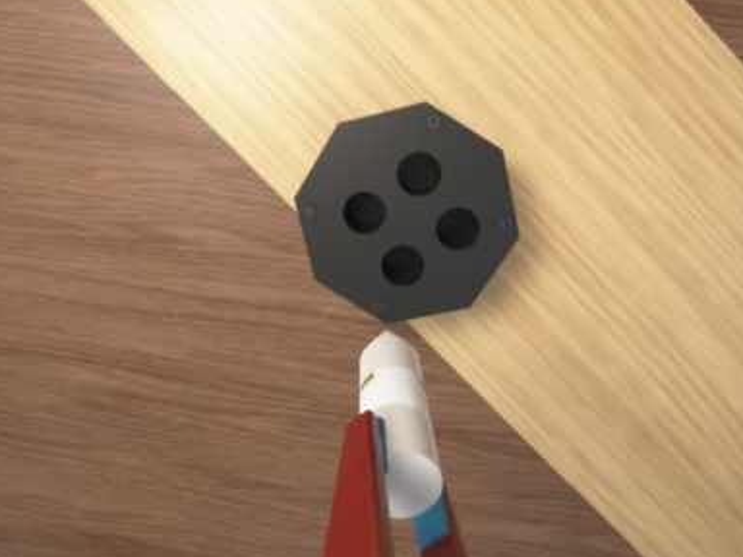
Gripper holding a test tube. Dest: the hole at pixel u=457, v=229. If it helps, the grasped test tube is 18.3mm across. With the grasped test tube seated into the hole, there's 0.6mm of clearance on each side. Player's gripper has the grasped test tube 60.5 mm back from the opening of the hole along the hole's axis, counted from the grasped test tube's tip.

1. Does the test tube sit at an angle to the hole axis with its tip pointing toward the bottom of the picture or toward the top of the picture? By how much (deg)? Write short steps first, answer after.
Tip at [387, 336]
50 mm back along its center line: [396, 438]
If it were straight, that would be at [379, 417]
The difference has a component of 21.6 px toward the bottom of the picture
At about 3.72 px/mm, that's 21.6 / 3.72 = 5.8 mm
Its rear end leans asin(5.8 / 50) = 7° that way, so its tip points toward the top of the picture
=> 7° up
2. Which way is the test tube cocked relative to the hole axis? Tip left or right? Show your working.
Tip at [387, 336]
50 mm back along its center line: [396, 438]
If it were straight, that would be at [379, 417]
The difference has a component of 16.9 px right
At about 4.08 px/mm, that's 16.9 / 4.08 = 4.1 mm
Its rear end leans asin(4.1 / 50) = 5° that way, so its tip points left
=> Left
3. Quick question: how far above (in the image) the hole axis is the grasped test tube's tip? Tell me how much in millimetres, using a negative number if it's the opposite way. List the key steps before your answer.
Tip at [387, 336], hole at [457, 229]
Gap along the axis ≈ 60.5 mm
Pushed straight in, it lands at [392, 284]
Its miss has a component of 57.2 px toward the bottom of the picture
Scale that way ≈ 2.15 px/mm
Offset = 57.2 / 2.15 = 26.6 mm
=> -26.6
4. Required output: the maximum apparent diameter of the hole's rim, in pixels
44
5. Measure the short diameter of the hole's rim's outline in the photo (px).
43
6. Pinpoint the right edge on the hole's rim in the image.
[479, 229]
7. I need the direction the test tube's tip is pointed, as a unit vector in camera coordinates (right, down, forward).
[0.00, -0.29, 0.96]
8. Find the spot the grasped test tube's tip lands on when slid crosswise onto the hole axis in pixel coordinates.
[476, 263]
